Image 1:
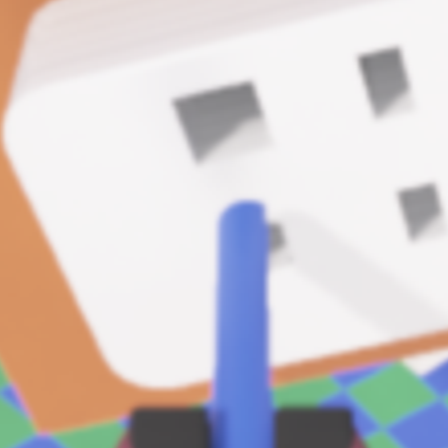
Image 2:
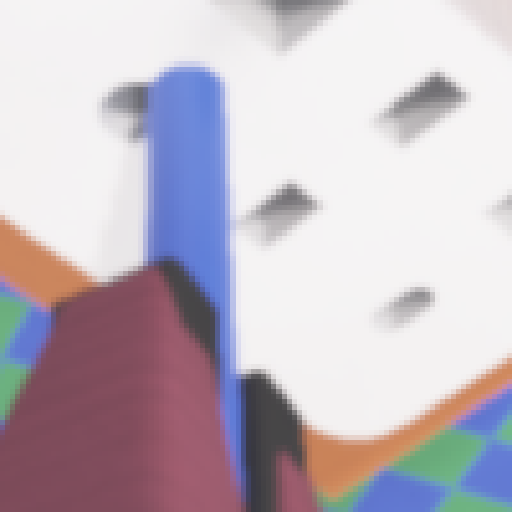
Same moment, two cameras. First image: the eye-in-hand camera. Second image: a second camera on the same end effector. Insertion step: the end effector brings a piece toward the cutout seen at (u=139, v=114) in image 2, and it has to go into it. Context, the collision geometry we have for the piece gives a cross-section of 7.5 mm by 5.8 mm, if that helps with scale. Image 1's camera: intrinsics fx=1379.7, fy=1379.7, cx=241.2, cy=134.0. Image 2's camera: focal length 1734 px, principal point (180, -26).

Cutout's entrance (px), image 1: (268, 248)
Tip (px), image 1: (248, 224)
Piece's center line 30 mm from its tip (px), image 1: (249, 416)
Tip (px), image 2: (188, 95)
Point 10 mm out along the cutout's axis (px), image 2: (137, 183)
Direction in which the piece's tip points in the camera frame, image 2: [0.00, -0.57, 0.82]
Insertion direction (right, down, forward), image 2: [0.00, -0.57, 0.82]
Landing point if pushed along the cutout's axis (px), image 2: (187, 68)
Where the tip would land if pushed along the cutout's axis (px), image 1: (248, 203)

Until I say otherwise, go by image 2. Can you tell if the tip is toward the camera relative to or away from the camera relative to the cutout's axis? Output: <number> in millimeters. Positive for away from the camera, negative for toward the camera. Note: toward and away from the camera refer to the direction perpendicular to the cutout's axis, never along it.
-6

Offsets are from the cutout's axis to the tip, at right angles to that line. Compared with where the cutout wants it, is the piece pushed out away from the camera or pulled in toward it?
Pulled in

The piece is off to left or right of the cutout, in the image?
Right

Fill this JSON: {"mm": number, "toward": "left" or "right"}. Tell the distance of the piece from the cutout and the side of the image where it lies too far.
{"mm": 5, "toward": "right"}

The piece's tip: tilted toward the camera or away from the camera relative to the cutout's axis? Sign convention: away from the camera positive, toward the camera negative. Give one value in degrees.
0

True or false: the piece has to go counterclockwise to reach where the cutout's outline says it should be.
True.

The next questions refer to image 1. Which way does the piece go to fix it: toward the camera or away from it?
Away from the camera, 7 mm.

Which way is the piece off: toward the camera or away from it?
Toward the camera, 7 mm.
